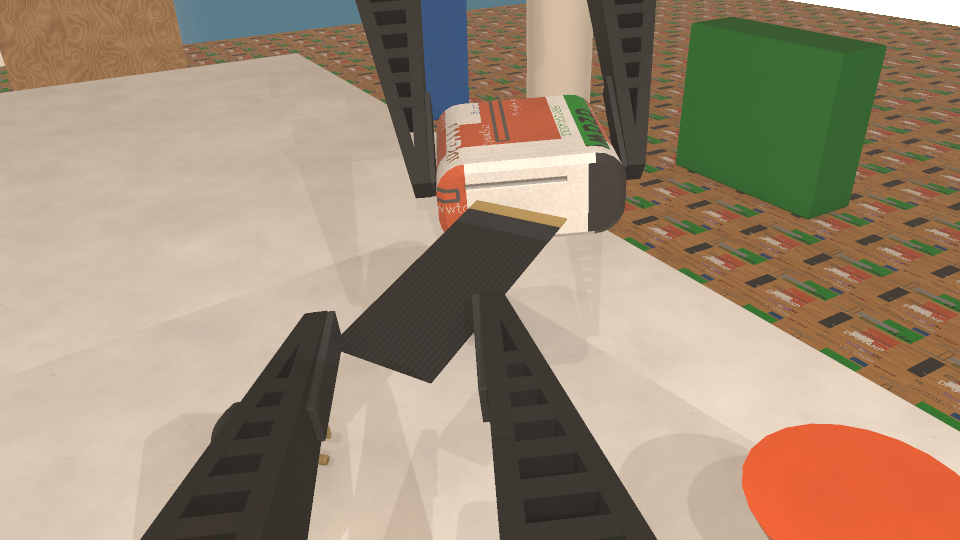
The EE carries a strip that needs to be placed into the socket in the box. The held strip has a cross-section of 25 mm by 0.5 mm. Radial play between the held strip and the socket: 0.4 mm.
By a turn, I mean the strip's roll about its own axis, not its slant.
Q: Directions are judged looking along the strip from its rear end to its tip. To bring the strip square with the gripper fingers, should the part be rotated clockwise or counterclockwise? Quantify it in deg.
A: Clockwise, 2°
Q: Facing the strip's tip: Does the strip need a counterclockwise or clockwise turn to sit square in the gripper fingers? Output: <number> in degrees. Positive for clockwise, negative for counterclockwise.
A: -2
